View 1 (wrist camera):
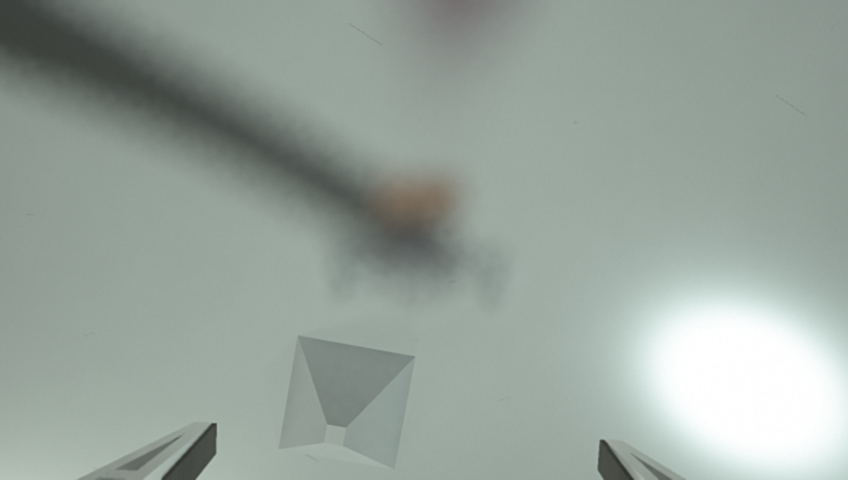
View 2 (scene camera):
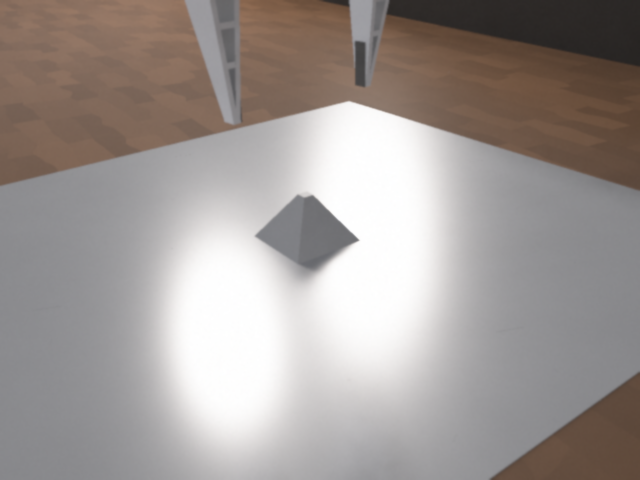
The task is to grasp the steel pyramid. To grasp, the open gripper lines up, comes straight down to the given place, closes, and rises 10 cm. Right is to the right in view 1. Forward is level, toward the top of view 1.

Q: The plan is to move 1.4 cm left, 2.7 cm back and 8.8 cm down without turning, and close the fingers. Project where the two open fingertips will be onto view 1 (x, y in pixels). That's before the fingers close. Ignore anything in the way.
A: (268, 404) and (483, 413)

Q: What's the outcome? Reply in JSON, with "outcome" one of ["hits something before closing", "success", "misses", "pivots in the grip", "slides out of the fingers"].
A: {"outcome": "slides out of the fingers"}

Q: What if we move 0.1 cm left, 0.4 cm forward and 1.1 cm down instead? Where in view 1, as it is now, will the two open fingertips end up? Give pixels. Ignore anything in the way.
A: (228, 402) and (577, 417)

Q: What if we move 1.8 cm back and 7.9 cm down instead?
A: (300, 390) and (525, 400)

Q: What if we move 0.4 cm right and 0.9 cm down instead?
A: (246, 421) and (601, 436)

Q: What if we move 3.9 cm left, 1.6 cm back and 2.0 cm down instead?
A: (93, 465) and (417, 478)

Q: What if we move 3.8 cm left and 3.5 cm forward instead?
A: (28, 275) and (421, 293)
